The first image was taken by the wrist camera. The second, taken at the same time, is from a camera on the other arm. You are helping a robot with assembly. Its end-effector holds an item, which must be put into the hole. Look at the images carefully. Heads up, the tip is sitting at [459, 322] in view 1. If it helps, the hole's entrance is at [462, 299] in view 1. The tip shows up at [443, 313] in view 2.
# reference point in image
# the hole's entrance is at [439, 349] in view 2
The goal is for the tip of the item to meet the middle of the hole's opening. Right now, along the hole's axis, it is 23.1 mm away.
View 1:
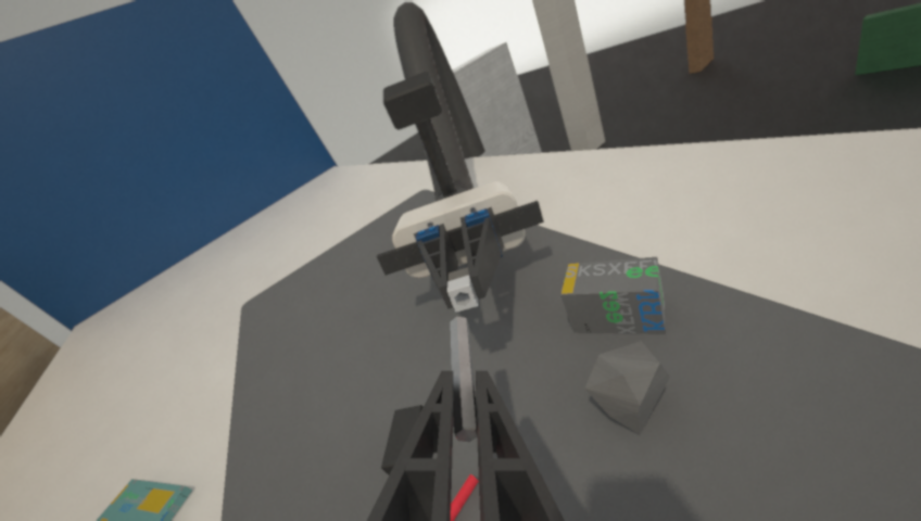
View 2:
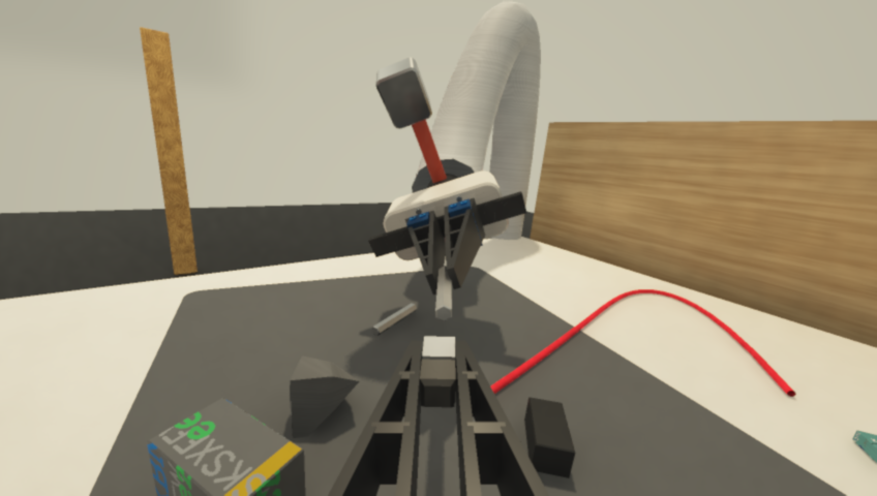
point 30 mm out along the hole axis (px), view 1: [462, 332]
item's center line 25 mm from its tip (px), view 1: [461, 363]
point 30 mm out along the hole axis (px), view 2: [441, 306]
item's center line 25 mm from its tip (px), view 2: [444, 292]
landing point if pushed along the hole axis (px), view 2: [442, 347]
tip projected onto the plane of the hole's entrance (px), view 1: [459, 298]
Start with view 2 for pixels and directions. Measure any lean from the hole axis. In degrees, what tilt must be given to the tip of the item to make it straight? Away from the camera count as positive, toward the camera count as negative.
+8.7°
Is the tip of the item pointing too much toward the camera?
Yes
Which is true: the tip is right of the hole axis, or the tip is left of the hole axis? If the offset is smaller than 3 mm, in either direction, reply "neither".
neither
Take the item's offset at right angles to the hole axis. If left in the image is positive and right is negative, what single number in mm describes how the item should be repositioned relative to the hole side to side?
+1.3 mm
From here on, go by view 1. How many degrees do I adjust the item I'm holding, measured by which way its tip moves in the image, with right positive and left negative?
3.1°
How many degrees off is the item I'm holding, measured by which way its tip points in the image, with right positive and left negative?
-3.1°
